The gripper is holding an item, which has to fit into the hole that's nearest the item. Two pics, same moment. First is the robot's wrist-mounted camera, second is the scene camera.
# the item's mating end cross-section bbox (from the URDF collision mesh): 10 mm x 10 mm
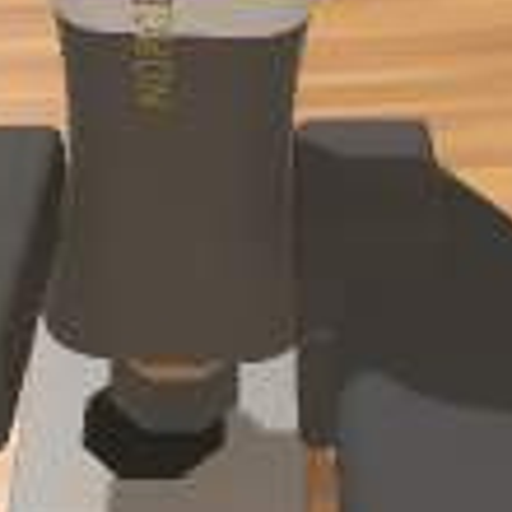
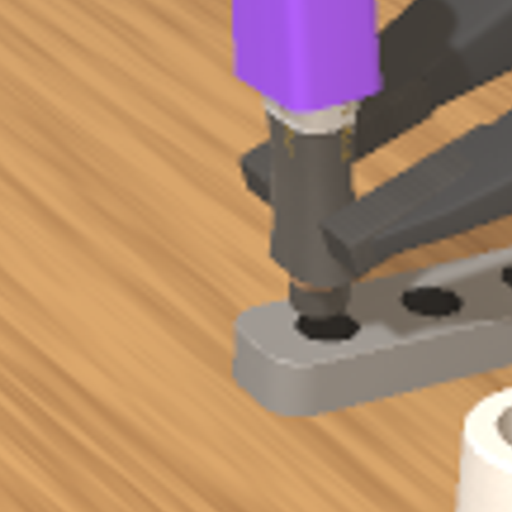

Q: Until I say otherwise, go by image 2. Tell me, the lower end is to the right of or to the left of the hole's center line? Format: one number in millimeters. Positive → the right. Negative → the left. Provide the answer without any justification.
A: -1.4

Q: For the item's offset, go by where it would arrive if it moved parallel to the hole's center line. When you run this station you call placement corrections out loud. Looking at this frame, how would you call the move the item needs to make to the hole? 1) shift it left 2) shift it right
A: 2

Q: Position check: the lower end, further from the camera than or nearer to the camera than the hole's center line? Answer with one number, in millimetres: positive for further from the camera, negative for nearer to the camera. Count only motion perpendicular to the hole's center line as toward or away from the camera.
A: 1.3

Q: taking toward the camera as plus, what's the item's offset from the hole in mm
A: -1.3 mm

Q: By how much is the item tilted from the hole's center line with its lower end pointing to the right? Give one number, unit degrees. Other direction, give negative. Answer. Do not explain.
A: 6
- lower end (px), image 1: (175, 387)
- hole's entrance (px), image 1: (154, 422)
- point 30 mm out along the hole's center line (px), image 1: (129, 136)
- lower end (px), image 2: (320, 304)
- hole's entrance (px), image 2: (327, 326)
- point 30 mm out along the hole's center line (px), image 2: (336, 172)
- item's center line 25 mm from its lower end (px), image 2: (313, 176)
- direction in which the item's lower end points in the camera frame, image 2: [0.01, 0.86, 0.51]
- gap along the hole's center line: 3.5 mm
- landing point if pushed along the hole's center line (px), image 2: (319, 322)
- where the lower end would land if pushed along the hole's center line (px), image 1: (177, 417)
